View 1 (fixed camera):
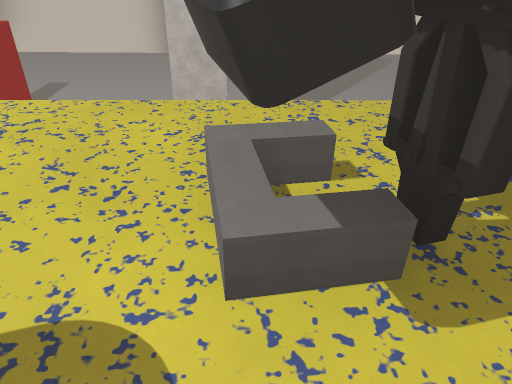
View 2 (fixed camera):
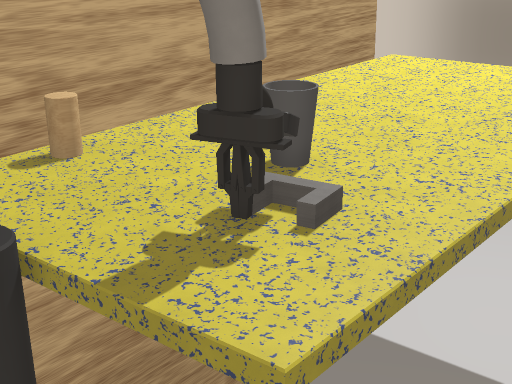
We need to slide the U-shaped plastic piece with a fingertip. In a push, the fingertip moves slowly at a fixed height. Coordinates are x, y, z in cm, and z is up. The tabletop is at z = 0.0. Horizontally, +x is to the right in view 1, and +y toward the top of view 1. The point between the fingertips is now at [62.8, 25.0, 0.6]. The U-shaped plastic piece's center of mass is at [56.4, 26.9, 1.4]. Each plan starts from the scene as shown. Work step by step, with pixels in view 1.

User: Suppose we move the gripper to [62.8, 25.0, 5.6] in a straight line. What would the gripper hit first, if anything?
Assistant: Path of the gripper's tip: [418, 230] to [449, 121]
Height above the table: 0.6 cm to 5.6 cm
Nothing is in the way.
Answer: Nothing

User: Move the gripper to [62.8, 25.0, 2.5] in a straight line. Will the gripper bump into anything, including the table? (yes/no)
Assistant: Path of the gripper's tip: [418, 230] to [429, 192]
Height above the table: 0.6 cm to 2.5 cm
Nothing is in the way.
Answer: no
